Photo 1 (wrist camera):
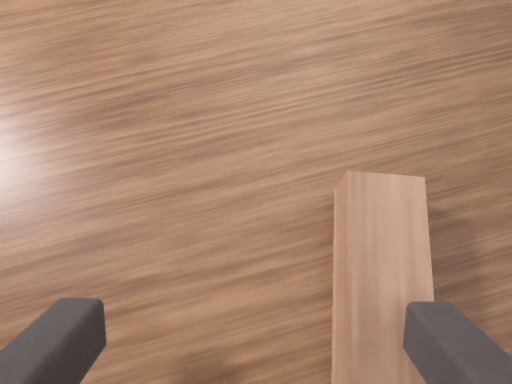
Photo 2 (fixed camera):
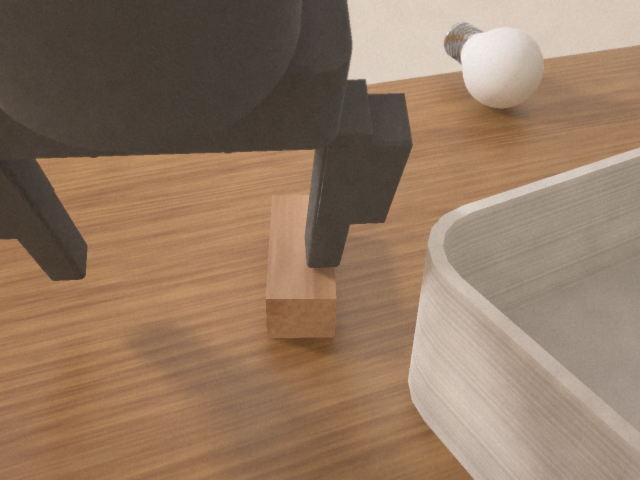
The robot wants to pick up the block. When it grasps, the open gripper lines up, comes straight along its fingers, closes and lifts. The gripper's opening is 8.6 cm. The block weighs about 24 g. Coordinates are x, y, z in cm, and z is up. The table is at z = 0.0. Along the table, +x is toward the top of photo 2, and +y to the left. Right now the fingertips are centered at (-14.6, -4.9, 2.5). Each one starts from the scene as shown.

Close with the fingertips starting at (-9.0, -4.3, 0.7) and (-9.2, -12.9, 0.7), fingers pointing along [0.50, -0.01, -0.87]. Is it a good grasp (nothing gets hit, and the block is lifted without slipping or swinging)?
Yes.

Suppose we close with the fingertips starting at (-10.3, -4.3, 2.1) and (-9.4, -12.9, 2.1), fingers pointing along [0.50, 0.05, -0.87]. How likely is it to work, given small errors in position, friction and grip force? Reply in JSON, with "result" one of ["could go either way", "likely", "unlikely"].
{"result": "could go either way"}

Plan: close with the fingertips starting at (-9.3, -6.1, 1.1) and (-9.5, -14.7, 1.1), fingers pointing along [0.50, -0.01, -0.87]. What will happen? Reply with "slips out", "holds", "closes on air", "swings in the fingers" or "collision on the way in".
holds

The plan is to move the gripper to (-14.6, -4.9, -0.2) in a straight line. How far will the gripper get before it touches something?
About 0.1 cm

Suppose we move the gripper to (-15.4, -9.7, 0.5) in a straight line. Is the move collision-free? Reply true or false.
false

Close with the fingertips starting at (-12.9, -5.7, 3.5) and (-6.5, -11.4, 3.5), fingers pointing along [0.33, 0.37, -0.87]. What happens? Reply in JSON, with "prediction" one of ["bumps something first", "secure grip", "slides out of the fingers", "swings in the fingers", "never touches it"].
{"prediction": "never touches it"}
